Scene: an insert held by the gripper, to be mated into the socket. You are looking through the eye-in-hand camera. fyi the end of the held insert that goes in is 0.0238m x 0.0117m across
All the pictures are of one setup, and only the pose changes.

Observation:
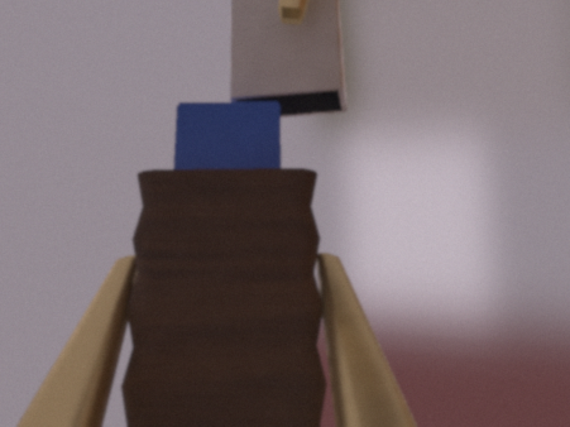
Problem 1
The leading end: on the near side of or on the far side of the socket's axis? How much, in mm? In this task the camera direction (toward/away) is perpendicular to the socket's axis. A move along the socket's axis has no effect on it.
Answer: near side, 4.9 mm
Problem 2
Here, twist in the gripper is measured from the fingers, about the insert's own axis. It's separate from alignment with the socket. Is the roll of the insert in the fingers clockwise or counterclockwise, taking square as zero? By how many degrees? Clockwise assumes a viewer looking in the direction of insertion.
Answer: 0°
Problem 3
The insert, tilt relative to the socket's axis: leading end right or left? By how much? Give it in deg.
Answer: 0°
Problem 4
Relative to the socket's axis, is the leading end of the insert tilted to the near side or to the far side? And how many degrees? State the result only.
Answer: 0°
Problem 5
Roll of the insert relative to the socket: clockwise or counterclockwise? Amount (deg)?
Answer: clockwise, 11°
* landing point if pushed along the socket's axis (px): (230,97)
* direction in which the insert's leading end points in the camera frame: [-0.01, -0.92, 0.39]

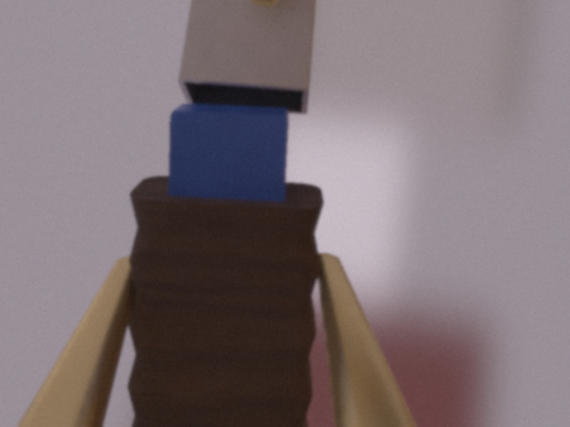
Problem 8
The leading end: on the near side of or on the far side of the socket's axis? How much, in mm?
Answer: near side, 4.3 mm
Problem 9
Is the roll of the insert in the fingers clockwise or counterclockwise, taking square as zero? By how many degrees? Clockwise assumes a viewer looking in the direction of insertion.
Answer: counterclockwise, 3°
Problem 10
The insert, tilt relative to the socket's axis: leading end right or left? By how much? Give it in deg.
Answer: left, 5°
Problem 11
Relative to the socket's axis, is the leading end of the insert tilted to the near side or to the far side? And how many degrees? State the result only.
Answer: near side, 28°
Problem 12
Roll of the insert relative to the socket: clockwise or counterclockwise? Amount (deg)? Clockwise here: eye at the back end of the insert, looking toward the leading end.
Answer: clockwise, 2°
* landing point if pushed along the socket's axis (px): (234,88)
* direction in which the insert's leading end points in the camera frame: [0.04, -0.99, -0.14]

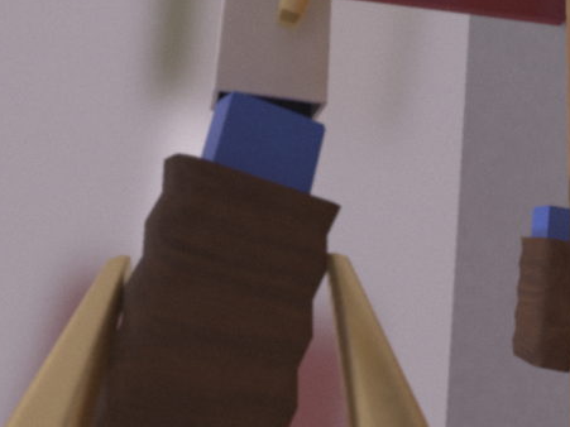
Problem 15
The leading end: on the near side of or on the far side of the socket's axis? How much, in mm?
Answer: near side, 7.8 mm
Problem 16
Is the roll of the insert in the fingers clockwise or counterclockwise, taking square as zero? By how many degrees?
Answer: clockwise, 23°
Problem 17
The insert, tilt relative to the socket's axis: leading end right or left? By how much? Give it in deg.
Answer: right, 10°
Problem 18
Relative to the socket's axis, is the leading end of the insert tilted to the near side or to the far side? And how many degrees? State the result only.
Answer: near side, 4°
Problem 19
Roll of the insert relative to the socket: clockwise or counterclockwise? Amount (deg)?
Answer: clockwise, 15°
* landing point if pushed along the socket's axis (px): (272,95)
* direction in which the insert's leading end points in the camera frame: [0.25, -0.92, 0.29]
